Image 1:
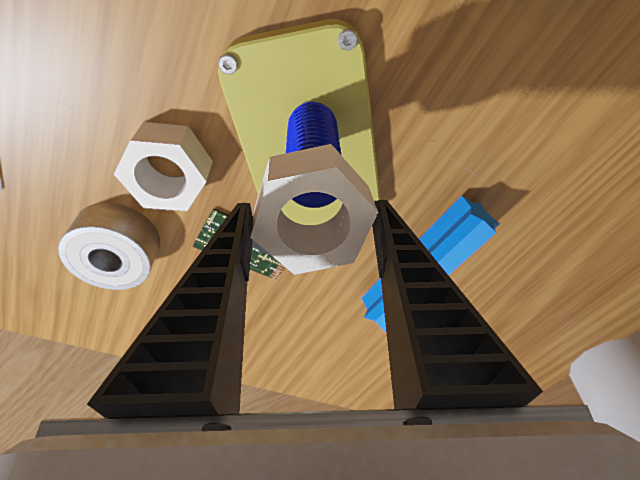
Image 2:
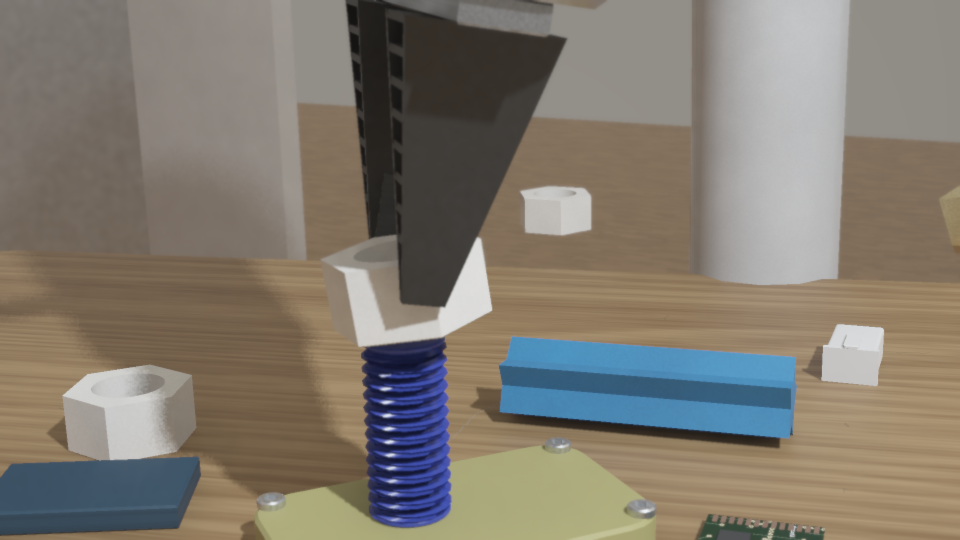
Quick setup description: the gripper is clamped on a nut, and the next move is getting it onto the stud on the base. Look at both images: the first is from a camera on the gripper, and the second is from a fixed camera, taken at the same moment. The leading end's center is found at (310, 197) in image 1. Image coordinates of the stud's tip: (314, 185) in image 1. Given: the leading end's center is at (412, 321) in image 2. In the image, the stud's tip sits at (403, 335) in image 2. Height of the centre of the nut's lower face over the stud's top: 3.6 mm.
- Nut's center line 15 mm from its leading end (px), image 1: (313, 221)
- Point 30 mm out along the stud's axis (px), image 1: (316, 247)
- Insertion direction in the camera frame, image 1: [-0.03, -0.65, 0.76]
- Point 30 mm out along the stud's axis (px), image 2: (397, 207)
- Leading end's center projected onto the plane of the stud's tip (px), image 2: (413, 336)
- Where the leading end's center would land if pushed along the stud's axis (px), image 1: (310, 190)

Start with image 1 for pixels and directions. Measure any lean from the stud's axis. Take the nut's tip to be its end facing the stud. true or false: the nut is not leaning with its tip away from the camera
false

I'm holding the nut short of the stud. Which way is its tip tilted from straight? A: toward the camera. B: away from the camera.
B

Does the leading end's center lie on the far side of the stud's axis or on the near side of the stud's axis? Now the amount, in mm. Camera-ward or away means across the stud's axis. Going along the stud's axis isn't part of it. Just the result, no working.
Far side, 2.1 mm

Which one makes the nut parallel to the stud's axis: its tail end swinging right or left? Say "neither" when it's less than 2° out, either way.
Left
